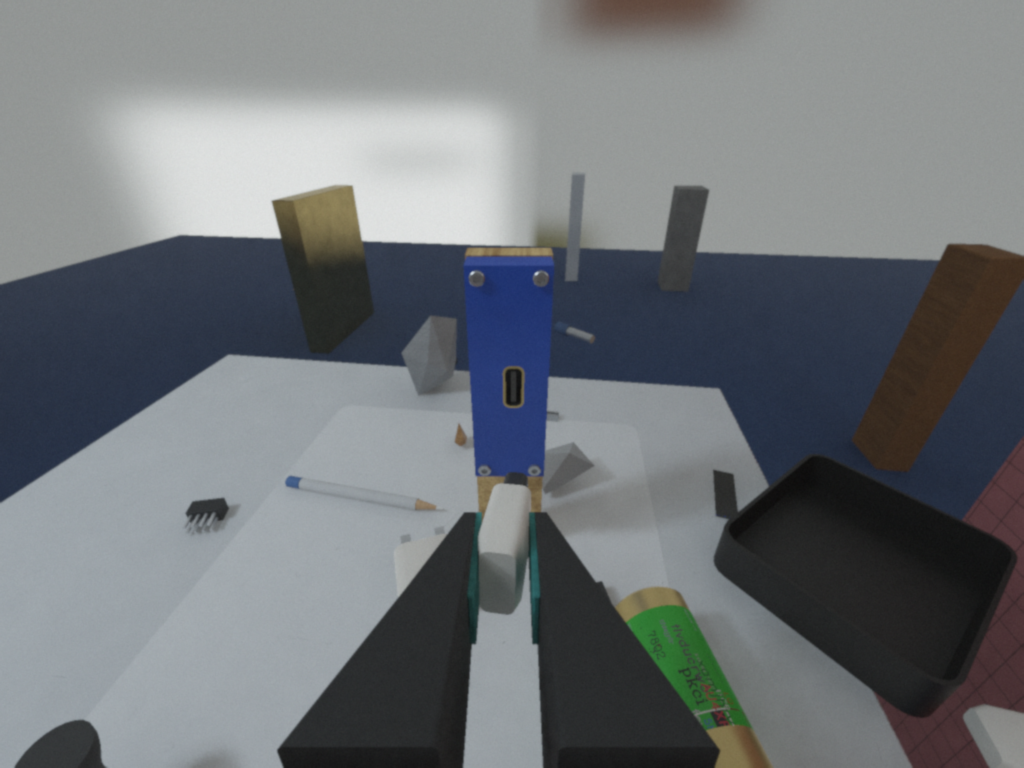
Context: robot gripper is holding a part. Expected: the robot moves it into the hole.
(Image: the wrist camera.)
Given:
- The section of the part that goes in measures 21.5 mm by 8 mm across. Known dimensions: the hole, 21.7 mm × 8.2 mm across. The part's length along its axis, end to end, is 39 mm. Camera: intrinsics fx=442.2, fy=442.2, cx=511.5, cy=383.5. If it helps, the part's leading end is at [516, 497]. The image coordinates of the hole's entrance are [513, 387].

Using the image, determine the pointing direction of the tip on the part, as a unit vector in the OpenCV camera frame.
[0.14, -0.36, 0.92]
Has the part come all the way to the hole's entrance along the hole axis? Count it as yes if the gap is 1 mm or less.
no
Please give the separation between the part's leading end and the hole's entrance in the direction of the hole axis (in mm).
74.6 mm
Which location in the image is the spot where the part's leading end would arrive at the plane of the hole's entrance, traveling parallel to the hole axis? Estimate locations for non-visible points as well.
[514, 388]
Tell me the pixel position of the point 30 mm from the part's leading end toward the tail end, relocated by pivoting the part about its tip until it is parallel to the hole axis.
[517, 572]
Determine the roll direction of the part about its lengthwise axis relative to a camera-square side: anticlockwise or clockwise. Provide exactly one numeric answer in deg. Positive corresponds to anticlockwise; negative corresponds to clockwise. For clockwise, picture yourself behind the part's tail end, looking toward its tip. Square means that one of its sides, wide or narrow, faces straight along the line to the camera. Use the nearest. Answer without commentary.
10
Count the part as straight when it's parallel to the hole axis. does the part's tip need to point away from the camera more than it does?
no
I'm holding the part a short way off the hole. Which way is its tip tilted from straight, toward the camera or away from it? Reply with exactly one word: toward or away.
away
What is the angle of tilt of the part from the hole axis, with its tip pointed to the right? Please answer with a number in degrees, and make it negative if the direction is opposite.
8
